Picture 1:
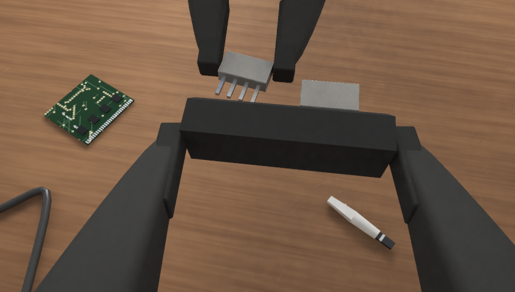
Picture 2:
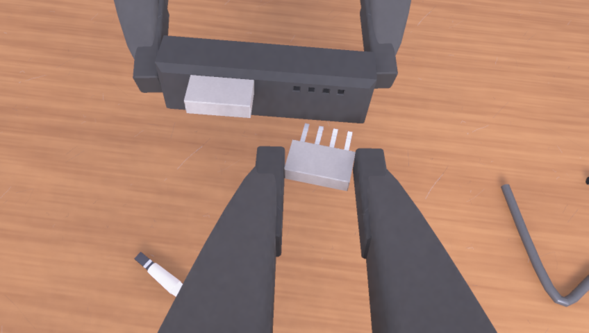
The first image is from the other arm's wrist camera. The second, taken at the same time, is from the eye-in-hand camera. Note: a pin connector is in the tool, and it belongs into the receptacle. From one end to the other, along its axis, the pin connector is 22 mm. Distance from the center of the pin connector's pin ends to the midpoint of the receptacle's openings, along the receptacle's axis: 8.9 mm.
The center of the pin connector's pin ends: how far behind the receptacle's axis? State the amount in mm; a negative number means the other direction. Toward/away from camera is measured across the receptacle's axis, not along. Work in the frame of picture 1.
10.1
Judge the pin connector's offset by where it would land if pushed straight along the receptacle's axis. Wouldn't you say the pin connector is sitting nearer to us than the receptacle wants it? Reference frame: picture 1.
No
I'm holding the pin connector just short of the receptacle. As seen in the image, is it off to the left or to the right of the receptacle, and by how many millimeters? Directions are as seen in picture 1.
To the left, 2.8 mm
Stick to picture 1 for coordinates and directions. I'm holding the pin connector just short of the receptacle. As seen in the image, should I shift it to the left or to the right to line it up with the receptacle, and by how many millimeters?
To the right, 2.8 mm
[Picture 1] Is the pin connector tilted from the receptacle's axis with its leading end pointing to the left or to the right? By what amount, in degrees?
left, 10.3°
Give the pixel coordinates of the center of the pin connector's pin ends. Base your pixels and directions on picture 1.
(234, 98)
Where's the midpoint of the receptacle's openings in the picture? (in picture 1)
(240, 105)
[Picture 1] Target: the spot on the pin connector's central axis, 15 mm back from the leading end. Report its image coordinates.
(245, 71)
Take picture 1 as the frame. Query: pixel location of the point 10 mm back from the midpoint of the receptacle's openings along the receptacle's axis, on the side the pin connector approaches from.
(244, 83)
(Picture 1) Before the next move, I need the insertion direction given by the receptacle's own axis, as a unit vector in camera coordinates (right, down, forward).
[-0.13, 0.88, -0.46]
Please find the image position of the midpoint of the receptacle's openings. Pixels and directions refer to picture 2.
(318, 90)
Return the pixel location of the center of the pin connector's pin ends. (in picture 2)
(328, 129)
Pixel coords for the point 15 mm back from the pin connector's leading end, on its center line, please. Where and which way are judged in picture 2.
(320, 163)
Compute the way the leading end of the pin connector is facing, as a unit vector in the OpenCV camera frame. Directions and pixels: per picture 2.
[0.23, -0.81, 0.53]
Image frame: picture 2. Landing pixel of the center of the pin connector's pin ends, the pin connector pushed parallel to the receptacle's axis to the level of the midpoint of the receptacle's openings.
(328, 109)
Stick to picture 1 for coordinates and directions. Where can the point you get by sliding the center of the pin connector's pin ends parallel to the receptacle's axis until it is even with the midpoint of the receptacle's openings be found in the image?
(230, 117)
